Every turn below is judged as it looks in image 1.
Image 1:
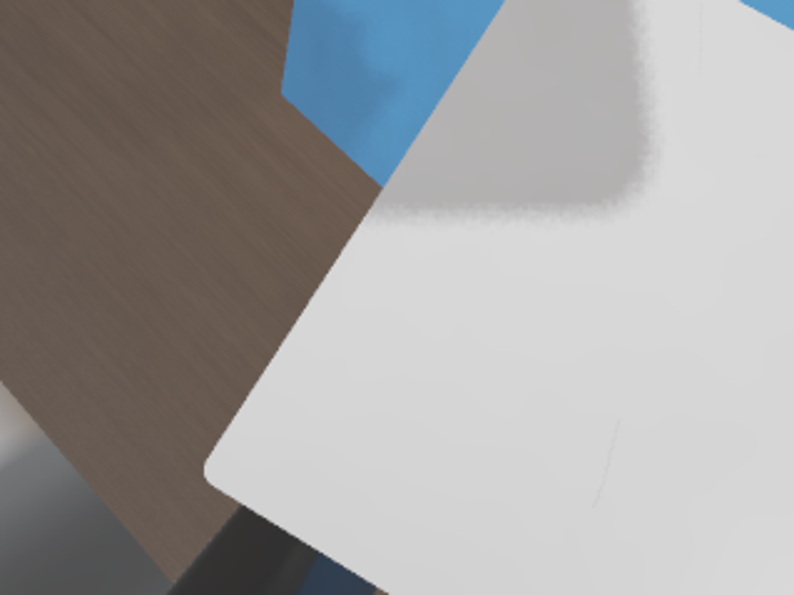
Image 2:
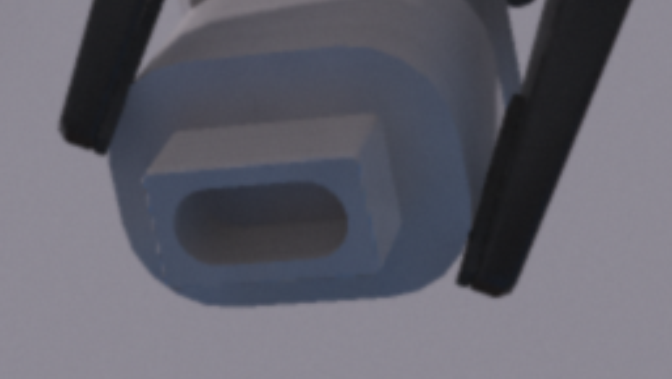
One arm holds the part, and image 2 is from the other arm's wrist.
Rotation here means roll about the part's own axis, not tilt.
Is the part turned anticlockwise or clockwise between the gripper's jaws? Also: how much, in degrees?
clockwise, 29°
